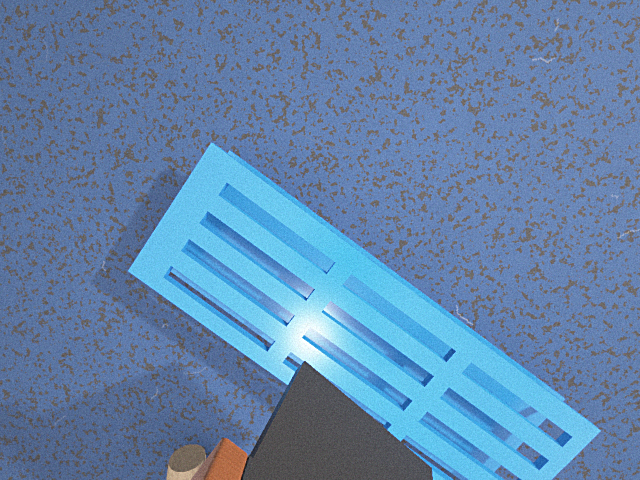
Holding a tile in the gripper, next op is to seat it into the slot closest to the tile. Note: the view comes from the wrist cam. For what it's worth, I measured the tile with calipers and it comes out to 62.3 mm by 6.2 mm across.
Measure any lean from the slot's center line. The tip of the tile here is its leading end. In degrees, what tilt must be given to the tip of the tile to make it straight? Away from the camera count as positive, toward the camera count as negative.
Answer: +3°

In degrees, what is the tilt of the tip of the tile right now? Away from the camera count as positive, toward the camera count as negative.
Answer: -3°

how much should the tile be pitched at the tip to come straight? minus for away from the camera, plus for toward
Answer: -3°

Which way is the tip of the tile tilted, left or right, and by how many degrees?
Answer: Right, 12 degrees

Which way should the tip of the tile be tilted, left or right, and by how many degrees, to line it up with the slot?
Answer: Left, 12 degrees
